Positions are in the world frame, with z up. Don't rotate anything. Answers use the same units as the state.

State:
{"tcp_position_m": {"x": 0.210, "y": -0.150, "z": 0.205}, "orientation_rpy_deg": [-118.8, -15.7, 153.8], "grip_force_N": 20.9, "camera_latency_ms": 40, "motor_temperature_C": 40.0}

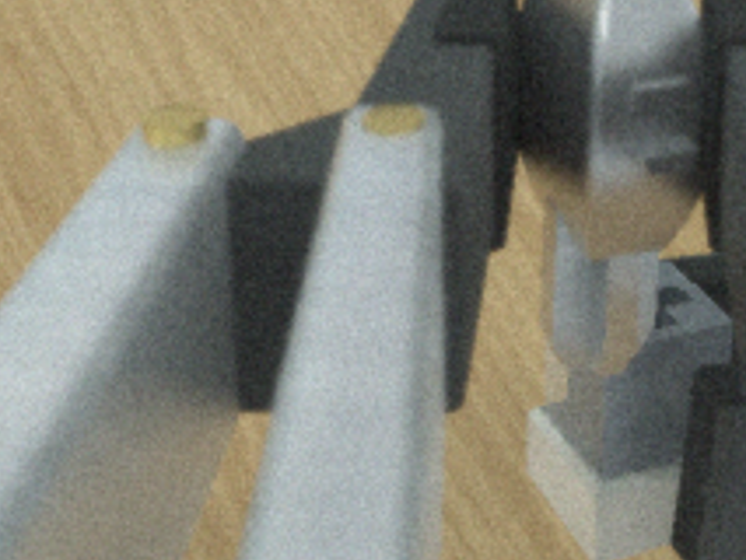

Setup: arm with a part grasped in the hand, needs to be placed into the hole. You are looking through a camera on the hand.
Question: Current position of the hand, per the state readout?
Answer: {"x": 0.210, "y": -0.150, "z": 0.205}
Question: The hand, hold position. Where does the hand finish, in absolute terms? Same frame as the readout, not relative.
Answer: {"x": 0.210, "y": -0.150, "z": 0.205}
